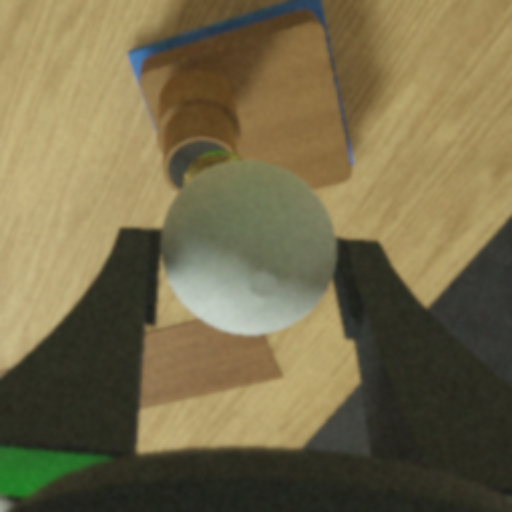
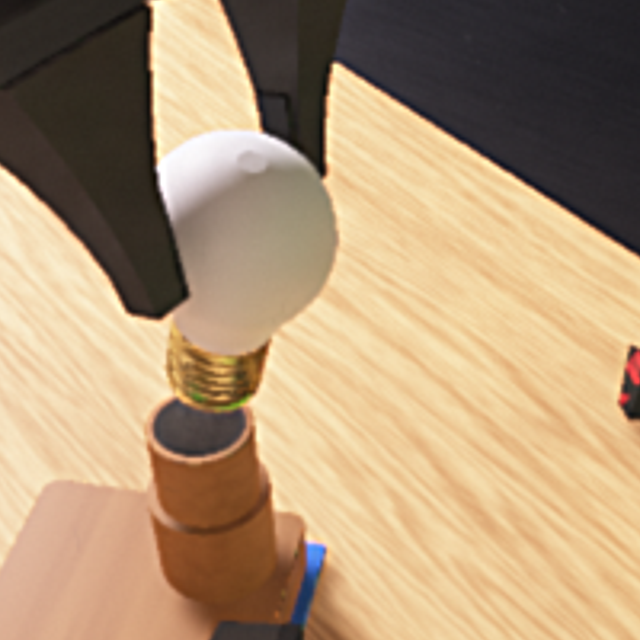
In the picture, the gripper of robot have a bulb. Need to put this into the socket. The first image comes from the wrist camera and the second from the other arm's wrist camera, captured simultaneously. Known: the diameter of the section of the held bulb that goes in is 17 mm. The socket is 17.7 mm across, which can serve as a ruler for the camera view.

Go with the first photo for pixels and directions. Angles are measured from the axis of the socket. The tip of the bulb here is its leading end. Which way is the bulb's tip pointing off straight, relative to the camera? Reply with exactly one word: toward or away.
away

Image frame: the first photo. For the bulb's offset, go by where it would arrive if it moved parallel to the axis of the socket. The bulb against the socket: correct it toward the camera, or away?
away

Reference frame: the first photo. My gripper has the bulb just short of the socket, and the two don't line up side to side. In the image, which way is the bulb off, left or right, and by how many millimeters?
Right, 4 mm

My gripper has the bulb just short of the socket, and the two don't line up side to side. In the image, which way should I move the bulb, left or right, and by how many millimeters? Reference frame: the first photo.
Left, 4 mm

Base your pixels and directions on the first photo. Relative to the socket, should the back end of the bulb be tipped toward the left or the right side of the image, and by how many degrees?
Toward the left side, 5 degrees

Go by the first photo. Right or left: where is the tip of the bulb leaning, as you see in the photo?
left
